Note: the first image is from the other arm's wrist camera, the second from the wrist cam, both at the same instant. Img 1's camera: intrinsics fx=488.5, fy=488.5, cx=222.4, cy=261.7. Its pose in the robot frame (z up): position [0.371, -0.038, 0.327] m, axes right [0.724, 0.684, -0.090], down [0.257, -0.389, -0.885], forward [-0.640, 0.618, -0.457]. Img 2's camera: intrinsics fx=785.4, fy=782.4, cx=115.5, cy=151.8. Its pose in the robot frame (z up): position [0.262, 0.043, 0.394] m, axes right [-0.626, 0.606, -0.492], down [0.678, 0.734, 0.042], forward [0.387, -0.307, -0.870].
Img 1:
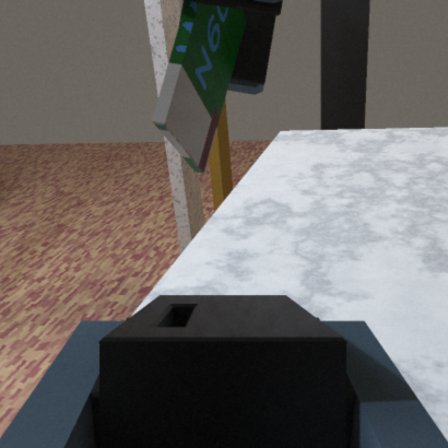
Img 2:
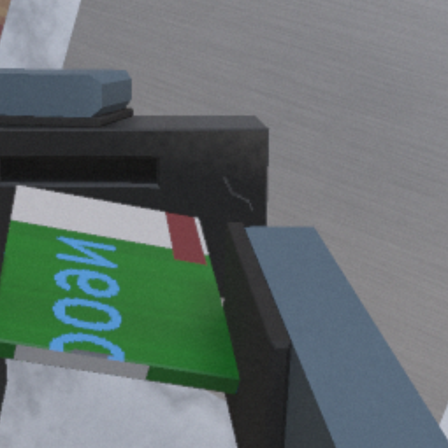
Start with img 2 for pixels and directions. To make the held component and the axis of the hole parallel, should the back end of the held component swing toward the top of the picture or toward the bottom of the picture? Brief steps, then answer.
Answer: Leading end at (107, 208)
30 mm back along its center line: (115, 354)
If it were straight, that would be at (81, 279)
The difference has a component of 78.8 px toward the bottom of the picture
At about 10.18 px/mm, that's 78.8 / 10.18 = 7.7 mm
Its back end leans asin(7.7 / 30) = 15° that way, so its leading end points toward the top of the picture
Answer: up
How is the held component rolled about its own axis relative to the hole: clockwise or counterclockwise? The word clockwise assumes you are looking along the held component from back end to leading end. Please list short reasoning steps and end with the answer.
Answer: Across its leading end, its midline runs from (15, 191) to (196, 224)
Matched to the hole, that would run from (14, 210) to (199, 206)
So it's rolled about 13° clockwise
Answer: clockwise
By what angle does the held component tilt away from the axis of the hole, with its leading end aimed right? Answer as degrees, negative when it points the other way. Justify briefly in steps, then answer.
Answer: Leading end at (107, 208)
30 mm back along its center line: (115, 354)
If it were straight, that would be at (81, 279)
The difference has a component of 32.5 px right
At about 10.63 px/mm, that's 32.5 / 10.63 = 3.1 mm
Its back end leans asin(3.1 / 30) = 6° that way, so its leading end points left
Answer: -6
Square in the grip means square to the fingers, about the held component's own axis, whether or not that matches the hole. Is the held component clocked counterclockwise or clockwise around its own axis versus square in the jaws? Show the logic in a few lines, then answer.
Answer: Across its leading end, its midline runs from (15, 191) to (196, 224)
Square in the fingers, that would run from (14, 210) to (199, 206)
So it's rolled about 13° clockwise
Answer: clockwise
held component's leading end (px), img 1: (181, 151)
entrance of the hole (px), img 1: (177, 313)
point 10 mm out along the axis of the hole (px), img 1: (177, 250)
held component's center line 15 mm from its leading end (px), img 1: (204, 69)
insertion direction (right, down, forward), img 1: [0.00, 1.00, 0.03]
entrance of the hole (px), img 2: (77, 171)
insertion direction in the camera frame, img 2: [0.07, -0.15, 0.99]
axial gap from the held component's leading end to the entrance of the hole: 26.9 mm
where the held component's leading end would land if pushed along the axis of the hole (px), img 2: (120, 172)
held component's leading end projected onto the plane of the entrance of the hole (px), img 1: (181, 307)
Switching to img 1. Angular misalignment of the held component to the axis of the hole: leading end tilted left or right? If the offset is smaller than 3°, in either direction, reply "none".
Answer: left
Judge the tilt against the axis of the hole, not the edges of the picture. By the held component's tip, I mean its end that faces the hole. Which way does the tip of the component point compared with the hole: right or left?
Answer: Left
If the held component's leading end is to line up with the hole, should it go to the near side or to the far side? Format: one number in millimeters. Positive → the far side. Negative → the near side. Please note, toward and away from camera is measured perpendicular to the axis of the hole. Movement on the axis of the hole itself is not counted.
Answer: -7.0
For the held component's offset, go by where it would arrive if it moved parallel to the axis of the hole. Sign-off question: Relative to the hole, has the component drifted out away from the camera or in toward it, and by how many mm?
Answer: Out away from the camera, 7.0 mm
